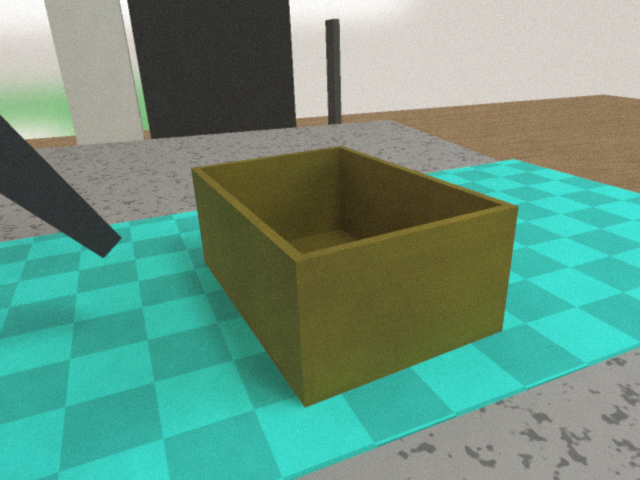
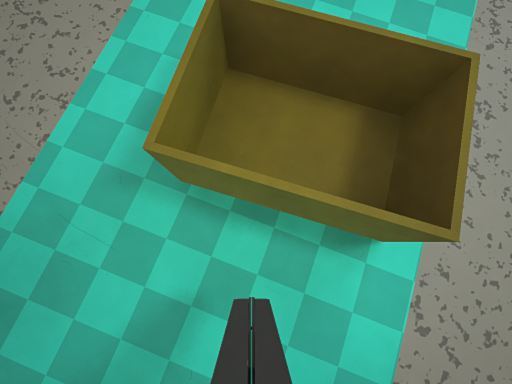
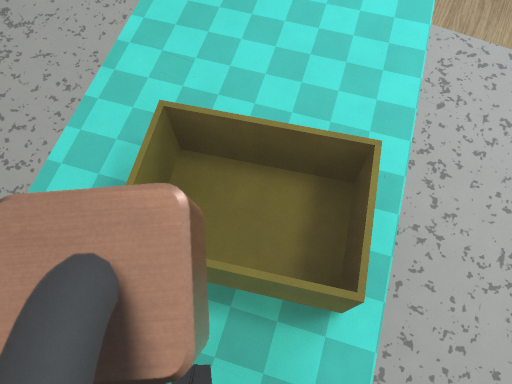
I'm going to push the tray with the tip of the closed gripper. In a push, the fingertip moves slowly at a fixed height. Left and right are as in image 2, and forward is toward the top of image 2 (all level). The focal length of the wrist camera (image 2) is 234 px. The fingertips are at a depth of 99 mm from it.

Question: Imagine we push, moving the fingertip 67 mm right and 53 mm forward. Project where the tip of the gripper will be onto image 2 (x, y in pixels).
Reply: [391, 185]

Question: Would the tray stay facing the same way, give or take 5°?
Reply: No.
